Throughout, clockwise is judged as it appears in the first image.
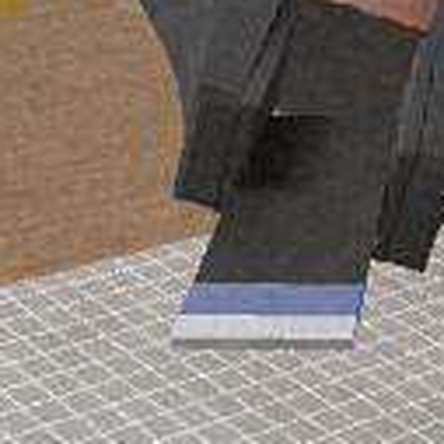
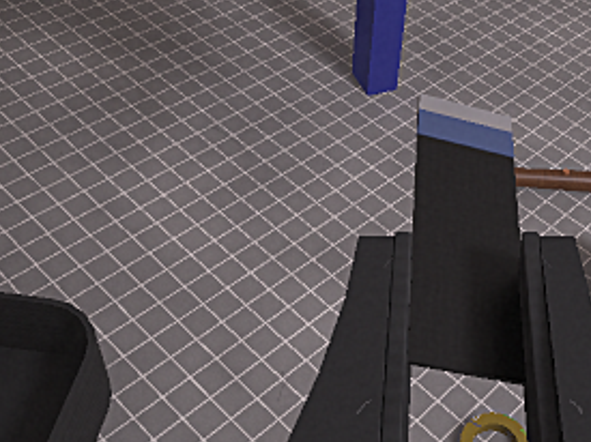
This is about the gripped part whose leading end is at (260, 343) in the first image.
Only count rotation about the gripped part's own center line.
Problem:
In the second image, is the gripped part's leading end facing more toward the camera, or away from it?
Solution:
away
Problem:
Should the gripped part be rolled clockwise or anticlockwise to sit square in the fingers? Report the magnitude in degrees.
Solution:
clockwise, 18°
